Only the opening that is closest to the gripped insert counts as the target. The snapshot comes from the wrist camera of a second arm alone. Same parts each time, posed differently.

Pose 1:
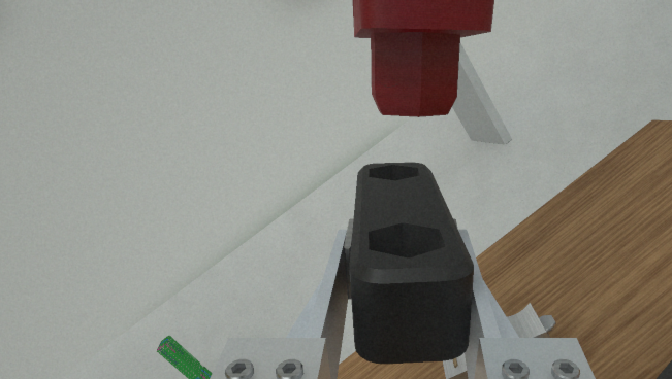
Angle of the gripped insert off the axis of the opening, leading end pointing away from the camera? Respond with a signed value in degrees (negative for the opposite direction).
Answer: -3
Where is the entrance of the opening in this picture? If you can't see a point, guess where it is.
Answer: (405, 238)
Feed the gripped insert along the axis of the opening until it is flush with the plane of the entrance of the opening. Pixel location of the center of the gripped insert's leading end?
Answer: (412, 241)
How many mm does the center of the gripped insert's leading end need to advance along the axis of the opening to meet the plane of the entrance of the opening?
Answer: 26.6 mm

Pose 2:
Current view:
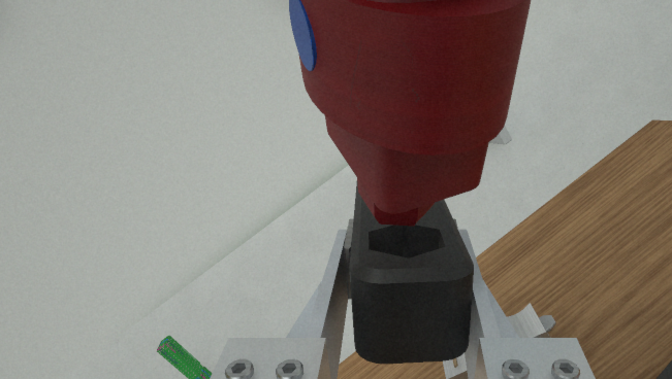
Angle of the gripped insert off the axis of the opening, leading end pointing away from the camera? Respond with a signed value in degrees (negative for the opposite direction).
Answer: 21
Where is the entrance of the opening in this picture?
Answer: (405, 238)
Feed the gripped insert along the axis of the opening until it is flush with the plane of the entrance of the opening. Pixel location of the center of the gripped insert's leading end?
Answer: (399, 236)
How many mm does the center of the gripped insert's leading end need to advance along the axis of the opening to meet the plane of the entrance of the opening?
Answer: 7.1 mm
